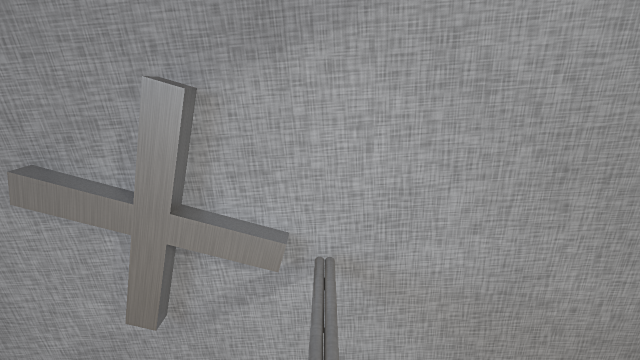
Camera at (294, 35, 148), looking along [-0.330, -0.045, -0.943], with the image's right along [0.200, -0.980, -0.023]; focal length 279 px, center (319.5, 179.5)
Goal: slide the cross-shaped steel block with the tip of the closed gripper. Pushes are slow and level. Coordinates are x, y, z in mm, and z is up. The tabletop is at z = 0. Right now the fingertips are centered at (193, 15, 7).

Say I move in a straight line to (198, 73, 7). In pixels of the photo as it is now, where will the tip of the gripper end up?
(229, 239)

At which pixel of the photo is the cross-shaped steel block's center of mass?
(157, 219)

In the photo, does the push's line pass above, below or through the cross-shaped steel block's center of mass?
Through it

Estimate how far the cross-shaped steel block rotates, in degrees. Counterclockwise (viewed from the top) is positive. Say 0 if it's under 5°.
0

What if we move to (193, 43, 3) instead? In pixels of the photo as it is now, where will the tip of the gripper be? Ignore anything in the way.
(279, 251)
